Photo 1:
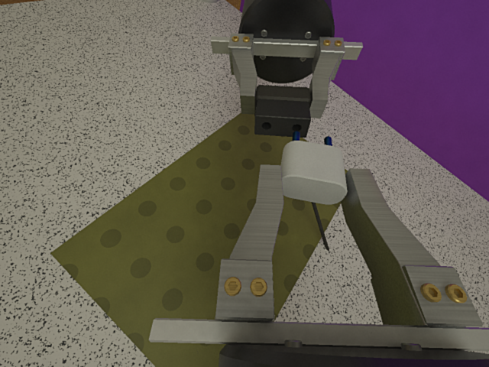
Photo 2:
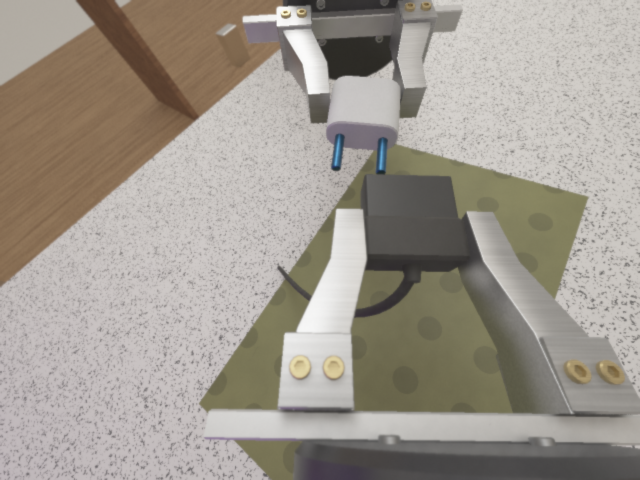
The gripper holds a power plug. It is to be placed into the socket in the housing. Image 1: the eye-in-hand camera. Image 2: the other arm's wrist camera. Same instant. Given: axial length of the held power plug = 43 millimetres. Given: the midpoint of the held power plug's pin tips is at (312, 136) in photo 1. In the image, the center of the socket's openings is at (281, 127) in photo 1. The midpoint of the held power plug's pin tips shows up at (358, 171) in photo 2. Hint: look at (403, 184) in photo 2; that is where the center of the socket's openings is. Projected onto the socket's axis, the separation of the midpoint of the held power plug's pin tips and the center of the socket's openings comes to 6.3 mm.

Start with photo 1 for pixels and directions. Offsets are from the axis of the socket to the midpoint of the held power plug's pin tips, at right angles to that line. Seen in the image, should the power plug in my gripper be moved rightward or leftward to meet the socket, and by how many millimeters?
Leftward, 18.1 mm
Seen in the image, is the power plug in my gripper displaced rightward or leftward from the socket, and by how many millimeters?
Rightward, 18.1 mm
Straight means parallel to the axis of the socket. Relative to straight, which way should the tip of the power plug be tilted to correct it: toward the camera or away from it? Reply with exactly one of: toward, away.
toward
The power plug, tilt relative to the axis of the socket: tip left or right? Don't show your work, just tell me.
right
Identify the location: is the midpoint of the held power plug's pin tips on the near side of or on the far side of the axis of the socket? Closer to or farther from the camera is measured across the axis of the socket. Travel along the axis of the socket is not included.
far side
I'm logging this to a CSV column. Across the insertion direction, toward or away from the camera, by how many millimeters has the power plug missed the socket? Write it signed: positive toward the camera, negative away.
-4.2
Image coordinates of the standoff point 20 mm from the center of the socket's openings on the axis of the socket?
(281, 149)
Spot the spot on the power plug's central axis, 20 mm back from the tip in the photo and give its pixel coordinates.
(311, 158)
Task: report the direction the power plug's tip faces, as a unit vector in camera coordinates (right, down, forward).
[0.20, -0.74, 0.65]
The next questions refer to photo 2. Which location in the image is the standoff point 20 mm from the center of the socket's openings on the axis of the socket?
(399, 146)
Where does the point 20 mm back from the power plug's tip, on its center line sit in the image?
(361, 132)
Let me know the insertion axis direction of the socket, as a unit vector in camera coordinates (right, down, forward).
[-0.02, 0.93, -0.38]
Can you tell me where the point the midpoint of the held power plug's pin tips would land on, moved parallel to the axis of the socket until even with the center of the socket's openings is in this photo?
(358, 184)
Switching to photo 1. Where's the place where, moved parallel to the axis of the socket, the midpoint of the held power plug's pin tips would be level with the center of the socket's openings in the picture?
(311, 129)
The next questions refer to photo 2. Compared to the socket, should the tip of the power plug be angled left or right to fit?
Right.
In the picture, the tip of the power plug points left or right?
left
